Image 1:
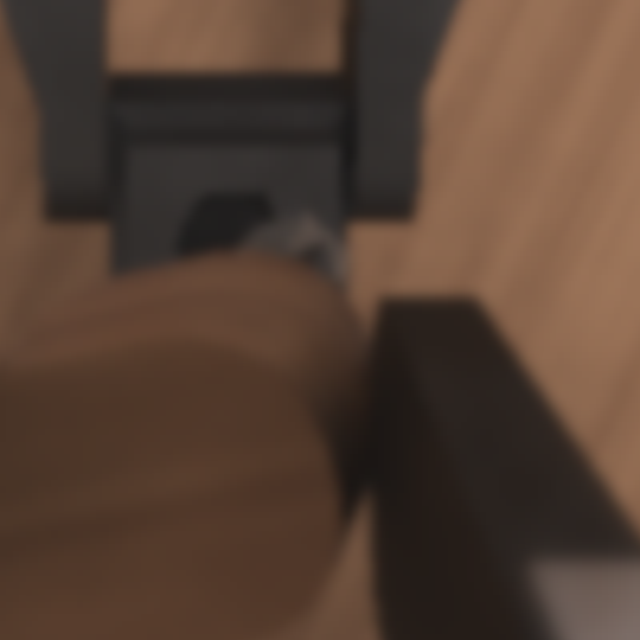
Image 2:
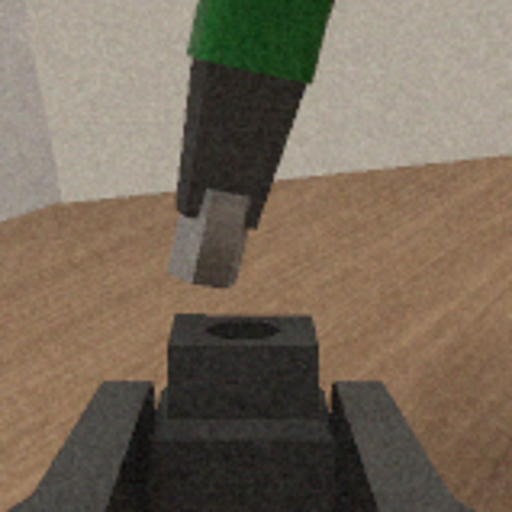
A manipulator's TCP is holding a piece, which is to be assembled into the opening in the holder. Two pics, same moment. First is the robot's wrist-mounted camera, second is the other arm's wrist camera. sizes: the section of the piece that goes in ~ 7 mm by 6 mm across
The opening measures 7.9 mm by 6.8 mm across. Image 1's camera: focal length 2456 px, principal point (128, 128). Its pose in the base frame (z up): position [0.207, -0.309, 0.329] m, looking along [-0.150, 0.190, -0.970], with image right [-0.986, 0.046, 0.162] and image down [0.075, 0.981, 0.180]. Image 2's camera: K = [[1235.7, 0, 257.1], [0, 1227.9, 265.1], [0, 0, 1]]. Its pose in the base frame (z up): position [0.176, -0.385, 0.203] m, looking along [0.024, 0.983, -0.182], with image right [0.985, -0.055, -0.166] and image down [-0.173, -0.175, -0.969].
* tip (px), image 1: (297, 264)
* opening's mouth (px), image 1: (232, 242)
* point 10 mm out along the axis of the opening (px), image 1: (237, 279)
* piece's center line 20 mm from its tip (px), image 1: (239, 348)
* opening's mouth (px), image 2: (243, 329)
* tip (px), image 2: (201, 279)
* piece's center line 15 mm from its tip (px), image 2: (236, 124)
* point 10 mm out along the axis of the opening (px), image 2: (243, 226)
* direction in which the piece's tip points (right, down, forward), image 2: [-0.22, 0.96, 0.17]
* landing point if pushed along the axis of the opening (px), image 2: (201, 328)
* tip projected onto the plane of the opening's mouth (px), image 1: (293, 247)
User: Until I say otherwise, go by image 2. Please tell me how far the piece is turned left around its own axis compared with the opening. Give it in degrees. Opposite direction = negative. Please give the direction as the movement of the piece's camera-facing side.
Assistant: -17
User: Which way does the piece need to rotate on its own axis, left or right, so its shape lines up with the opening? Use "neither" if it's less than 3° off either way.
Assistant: left
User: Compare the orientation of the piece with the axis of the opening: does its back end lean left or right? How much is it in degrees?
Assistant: 13° right
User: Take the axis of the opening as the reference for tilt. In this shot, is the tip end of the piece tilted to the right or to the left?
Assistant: It's tilted to the left.
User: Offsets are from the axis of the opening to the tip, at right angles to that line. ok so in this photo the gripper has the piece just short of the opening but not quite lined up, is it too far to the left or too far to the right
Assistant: too far to the left
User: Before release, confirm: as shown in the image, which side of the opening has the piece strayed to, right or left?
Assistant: Left
